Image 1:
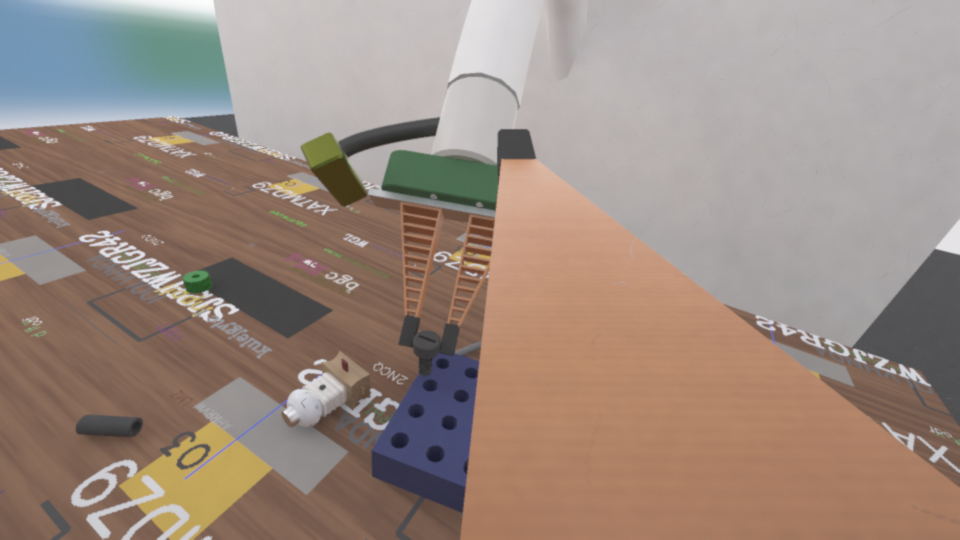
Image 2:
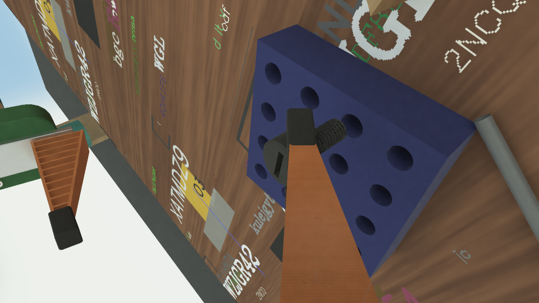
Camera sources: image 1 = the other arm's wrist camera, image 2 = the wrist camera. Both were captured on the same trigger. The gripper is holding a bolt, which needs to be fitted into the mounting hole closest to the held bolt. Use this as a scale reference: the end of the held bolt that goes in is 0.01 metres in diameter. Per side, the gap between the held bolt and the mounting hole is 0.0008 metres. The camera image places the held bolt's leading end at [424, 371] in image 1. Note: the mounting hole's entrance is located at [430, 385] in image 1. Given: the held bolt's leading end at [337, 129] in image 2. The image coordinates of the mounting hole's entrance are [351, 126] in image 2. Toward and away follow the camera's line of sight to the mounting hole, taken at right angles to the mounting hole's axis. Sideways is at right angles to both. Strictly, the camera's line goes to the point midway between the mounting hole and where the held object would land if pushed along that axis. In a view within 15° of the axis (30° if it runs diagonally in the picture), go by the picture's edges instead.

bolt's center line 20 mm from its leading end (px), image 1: [426, 352]
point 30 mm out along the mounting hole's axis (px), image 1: [433, 355]
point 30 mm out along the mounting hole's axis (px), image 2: [305, 157]
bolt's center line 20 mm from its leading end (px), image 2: [303, 150]
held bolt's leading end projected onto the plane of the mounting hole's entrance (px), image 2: [355, 117]
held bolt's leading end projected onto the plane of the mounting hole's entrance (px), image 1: [424, 383]
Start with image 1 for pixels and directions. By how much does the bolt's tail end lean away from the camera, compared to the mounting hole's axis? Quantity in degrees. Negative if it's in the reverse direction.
-2
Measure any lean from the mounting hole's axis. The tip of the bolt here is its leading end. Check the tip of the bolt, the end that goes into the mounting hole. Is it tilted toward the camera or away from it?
Away from it
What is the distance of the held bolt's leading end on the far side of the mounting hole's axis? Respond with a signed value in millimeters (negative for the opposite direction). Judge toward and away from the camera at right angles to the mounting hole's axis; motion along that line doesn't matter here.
2.0
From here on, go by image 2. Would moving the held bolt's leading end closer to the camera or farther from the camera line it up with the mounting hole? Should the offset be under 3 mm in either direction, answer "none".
farther
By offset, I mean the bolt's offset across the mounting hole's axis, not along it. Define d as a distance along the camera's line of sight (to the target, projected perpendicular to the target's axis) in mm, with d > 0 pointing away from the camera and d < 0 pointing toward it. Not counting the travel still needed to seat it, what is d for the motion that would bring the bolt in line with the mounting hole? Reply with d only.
4.7
